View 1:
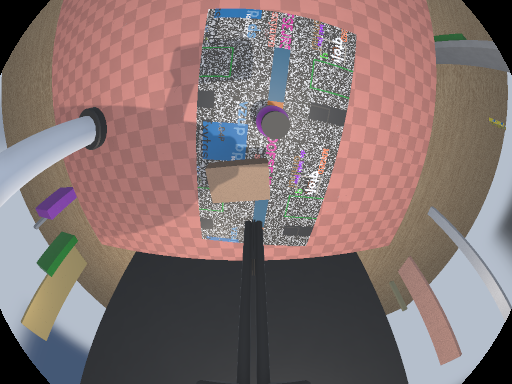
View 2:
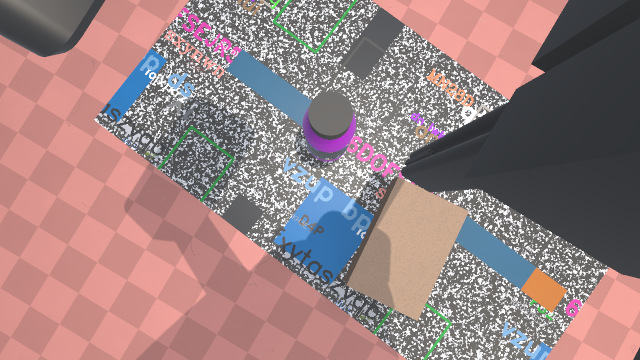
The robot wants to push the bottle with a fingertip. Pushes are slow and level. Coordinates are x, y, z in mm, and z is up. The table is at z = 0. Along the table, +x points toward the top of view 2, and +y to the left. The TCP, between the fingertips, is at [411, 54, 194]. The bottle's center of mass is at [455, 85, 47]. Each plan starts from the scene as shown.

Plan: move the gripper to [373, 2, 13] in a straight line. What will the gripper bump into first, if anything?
The sponge

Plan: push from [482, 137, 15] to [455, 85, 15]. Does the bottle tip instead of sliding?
No.

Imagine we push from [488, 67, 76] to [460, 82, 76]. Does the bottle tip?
Yes.

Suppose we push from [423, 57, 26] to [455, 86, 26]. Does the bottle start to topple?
No
